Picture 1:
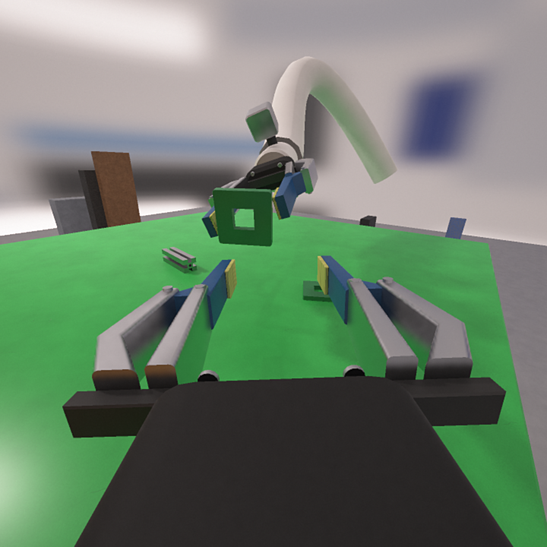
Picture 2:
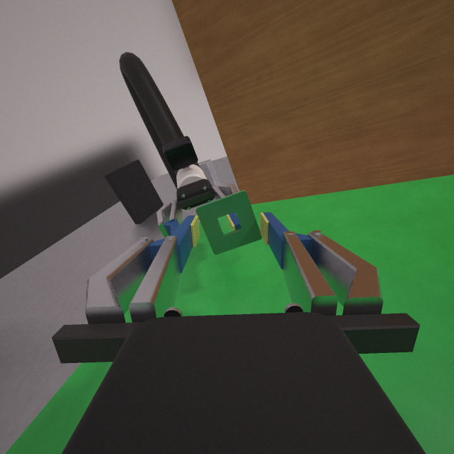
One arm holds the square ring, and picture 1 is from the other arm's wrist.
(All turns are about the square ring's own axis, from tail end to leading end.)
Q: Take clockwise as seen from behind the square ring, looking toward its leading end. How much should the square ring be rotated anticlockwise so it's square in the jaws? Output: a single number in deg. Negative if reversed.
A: -18
